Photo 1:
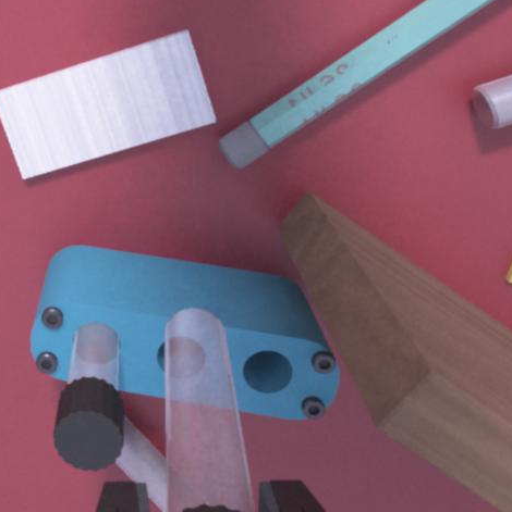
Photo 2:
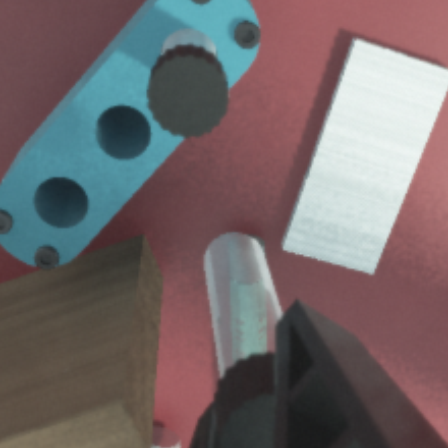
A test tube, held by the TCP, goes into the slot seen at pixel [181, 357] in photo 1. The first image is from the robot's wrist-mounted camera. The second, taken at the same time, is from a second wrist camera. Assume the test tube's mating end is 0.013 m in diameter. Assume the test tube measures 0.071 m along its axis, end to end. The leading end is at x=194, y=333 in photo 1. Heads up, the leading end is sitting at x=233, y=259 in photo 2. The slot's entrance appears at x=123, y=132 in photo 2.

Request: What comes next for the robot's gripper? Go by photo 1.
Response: Swing the test tube's rear end 2 degrees right, pivoting on its leading end. Shift the test tube 4.1 mm left and 30.5 mm away from the camera. Then slide it straight in.
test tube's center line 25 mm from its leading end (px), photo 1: x=200, y=403
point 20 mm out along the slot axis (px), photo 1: x=186, y=403
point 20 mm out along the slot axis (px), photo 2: x=117, y=156
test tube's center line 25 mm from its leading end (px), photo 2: x=244, y=307
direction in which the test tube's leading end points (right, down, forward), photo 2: [-0.12, -0.44, 0.89]
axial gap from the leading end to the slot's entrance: 37.7 mm
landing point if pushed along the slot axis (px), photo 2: x=228, y=201
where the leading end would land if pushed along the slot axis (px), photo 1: x=182, y=256
